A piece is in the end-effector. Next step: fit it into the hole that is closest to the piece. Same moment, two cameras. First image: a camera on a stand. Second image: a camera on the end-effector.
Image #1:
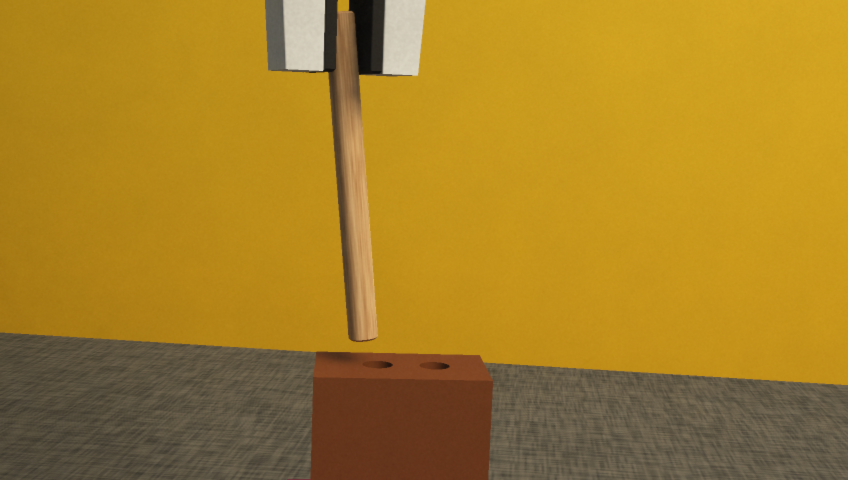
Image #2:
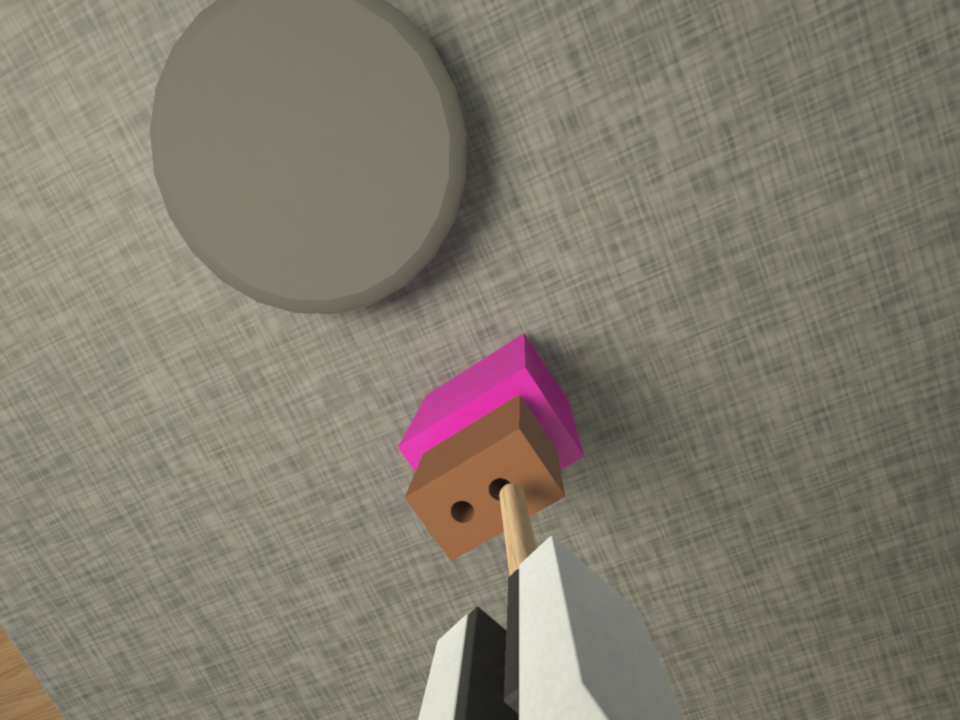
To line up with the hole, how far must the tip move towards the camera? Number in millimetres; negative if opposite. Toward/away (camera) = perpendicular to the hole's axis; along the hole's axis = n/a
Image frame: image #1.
0.5

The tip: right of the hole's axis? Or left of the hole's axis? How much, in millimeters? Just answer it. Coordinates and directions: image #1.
left, 3.0 mm

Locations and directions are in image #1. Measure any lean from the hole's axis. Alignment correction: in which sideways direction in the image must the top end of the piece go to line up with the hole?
Right

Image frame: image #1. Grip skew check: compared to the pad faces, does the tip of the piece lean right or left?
right
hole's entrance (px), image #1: (377, 364)
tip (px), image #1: (363, 338)
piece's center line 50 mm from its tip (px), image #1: (344, 81)
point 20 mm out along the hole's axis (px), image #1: (381, 263)
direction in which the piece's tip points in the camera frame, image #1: [0.06, 0.99, 0.14]
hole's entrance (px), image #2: (500, 489)
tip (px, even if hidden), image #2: (511, 494)
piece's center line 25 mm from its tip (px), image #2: (521, 545)
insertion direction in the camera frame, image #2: [0.07, -0.23, 0.97]
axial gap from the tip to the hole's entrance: 4.9 mm
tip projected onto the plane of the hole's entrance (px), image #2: (512, 485)
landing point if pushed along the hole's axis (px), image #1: (362, 363)

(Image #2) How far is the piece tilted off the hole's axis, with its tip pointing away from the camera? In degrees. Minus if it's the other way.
4

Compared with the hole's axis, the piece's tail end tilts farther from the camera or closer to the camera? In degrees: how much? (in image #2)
closer, 4 degrees
